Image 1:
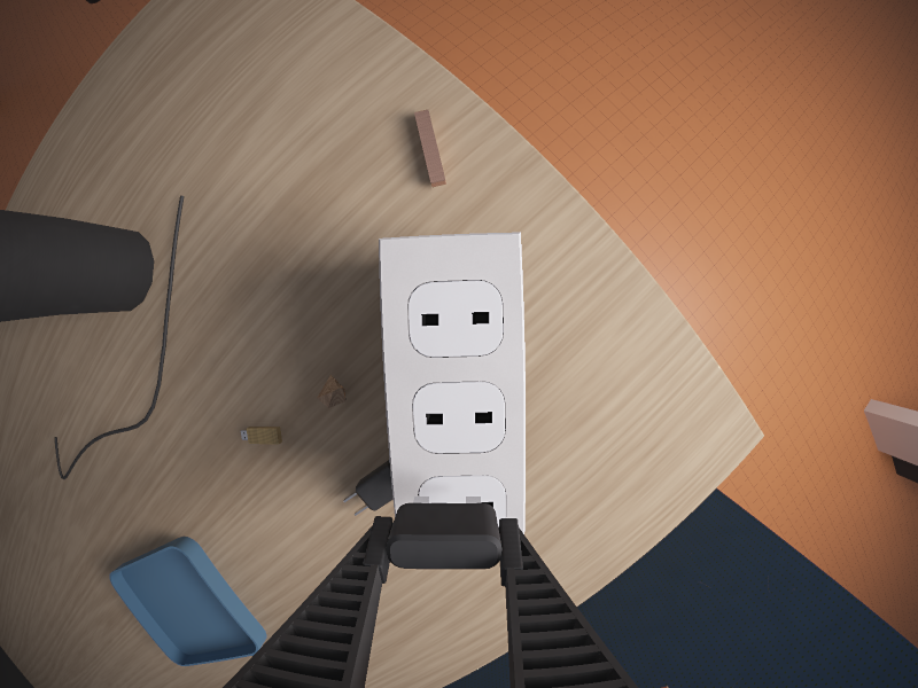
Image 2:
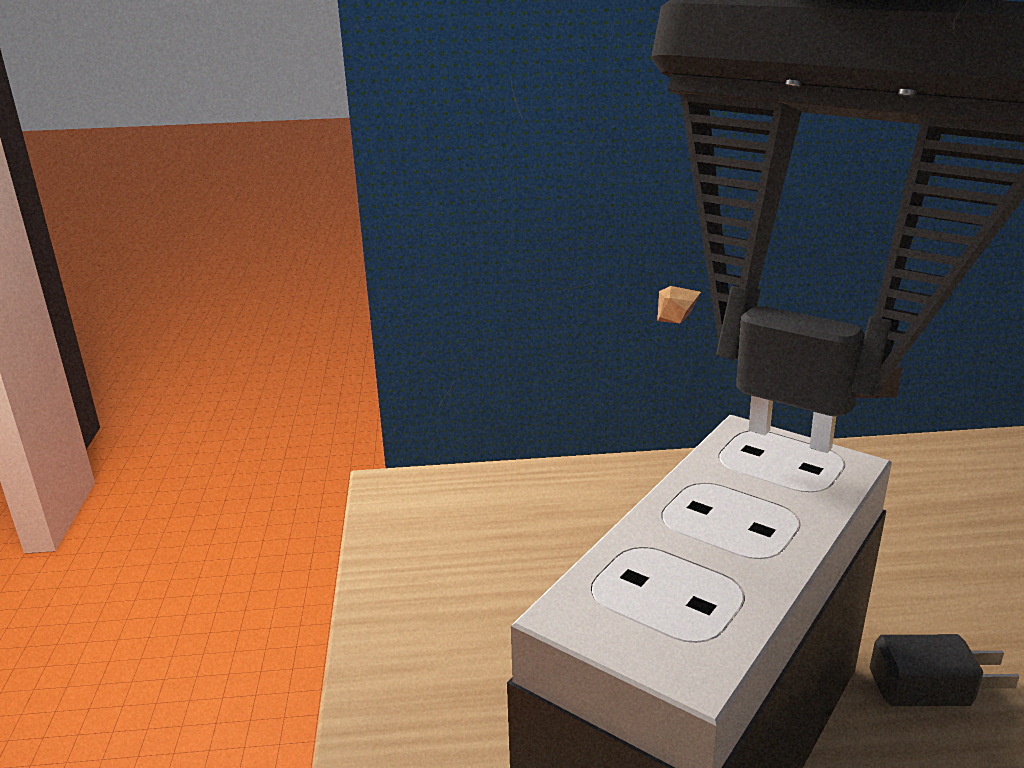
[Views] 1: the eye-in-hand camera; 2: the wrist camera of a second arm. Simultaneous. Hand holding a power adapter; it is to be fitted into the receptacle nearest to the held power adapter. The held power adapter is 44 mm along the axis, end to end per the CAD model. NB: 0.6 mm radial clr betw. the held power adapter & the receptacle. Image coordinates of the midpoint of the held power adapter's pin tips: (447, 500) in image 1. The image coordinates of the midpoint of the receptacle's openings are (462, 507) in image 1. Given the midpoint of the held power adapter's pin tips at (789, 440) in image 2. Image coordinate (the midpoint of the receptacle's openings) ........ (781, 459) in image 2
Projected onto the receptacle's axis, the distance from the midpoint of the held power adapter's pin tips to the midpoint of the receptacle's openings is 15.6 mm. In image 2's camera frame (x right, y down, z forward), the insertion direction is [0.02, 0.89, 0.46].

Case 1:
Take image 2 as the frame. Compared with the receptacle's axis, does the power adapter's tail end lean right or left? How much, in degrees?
1° left
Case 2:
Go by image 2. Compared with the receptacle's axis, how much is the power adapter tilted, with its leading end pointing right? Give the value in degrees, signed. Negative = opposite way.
1
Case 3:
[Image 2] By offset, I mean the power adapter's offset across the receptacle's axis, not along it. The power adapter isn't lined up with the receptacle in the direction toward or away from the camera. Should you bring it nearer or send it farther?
Farther
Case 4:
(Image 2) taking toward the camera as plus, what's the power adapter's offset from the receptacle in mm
+12.6 mm
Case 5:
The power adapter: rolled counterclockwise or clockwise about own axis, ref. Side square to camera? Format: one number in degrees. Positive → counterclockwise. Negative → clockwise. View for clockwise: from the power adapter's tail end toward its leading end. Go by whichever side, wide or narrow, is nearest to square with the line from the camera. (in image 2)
-20
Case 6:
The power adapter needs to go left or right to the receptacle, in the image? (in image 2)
Left
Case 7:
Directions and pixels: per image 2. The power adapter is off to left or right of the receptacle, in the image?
Right
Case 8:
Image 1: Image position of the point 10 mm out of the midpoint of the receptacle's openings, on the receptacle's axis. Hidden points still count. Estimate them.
(461, 517)
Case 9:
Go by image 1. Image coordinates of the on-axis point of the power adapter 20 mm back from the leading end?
(446, 521)
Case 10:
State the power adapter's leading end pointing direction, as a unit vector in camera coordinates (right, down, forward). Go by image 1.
[0.01, -0.08, 1.00]
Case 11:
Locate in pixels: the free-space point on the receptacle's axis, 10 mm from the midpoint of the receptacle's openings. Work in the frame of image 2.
(784, 435)
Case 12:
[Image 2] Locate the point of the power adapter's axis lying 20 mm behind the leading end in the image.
(794, 388)
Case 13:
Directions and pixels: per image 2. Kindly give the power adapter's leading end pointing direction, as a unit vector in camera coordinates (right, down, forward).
[0.04, 0.90, 0.44]
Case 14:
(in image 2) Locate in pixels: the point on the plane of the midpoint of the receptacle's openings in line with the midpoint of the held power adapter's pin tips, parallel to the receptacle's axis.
(784, 478)
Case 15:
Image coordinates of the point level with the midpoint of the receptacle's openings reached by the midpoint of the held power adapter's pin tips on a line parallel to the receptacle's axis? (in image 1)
(449, 486)
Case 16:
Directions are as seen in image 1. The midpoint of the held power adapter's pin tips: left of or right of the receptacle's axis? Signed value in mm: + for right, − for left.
-6.9
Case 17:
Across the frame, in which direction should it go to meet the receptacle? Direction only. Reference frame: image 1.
right
